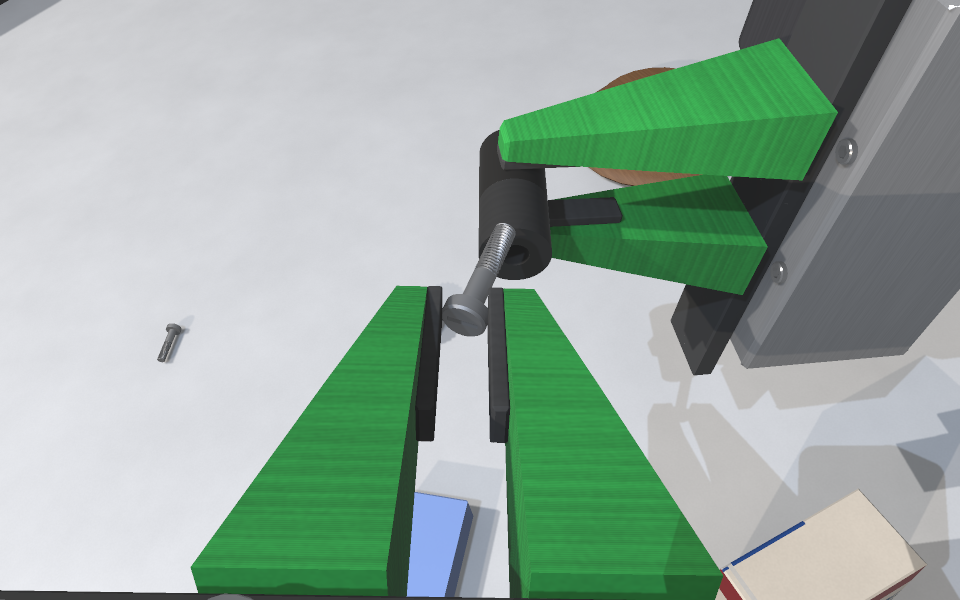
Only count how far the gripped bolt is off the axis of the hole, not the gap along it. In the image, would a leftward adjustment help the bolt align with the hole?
No
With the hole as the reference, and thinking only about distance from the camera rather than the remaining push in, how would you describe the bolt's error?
Closer to the camera than the target
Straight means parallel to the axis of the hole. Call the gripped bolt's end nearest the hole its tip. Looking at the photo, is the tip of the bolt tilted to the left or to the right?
To the right.
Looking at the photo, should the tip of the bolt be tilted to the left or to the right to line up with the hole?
To the left.
